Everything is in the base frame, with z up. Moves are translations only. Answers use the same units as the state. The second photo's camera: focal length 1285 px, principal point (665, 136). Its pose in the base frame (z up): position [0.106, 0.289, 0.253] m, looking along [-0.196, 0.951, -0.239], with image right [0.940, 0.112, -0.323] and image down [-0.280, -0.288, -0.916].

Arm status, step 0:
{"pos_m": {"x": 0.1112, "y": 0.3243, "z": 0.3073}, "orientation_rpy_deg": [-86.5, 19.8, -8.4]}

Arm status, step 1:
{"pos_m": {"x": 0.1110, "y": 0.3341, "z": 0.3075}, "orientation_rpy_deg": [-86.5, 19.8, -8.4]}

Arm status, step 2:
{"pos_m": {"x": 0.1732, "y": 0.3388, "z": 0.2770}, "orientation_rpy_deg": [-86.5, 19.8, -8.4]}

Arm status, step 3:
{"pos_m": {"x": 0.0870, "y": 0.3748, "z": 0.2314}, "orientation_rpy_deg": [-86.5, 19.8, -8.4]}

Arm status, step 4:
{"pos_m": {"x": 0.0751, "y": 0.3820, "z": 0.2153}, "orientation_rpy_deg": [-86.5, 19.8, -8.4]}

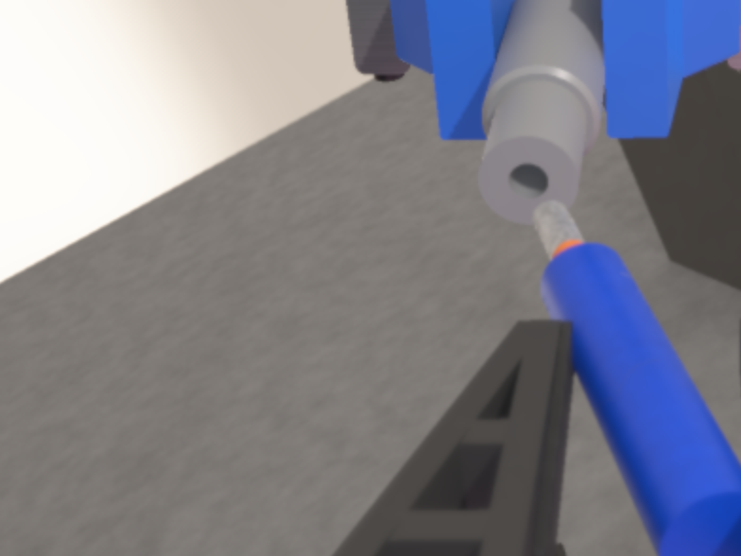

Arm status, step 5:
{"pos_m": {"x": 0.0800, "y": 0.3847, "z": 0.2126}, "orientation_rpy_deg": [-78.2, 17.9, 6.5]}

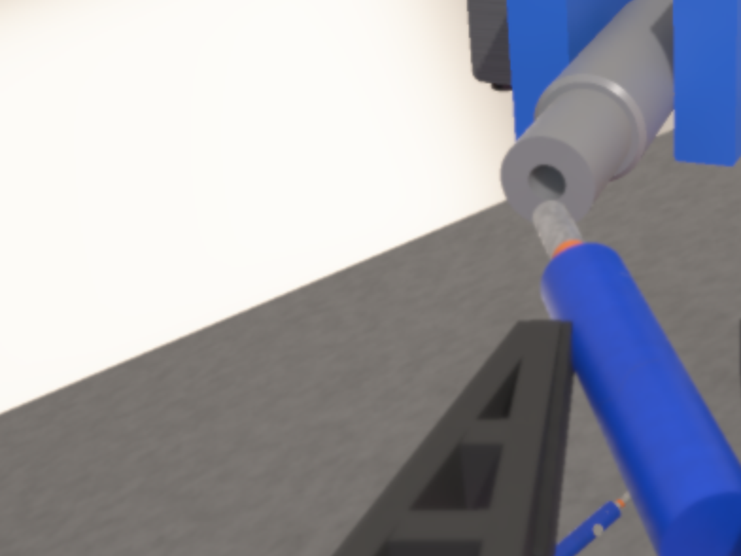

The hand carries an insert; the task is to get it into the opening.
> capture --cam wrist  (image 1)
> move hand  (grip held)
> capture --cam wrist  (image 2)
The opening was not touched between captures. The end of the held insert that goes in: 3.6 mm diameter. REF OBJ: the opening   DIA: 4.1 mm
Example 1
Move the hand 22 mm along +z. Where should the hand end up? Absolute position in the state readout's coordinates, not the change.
{"x": 0.0800, "y": 0.3847, "z": 0.2346}
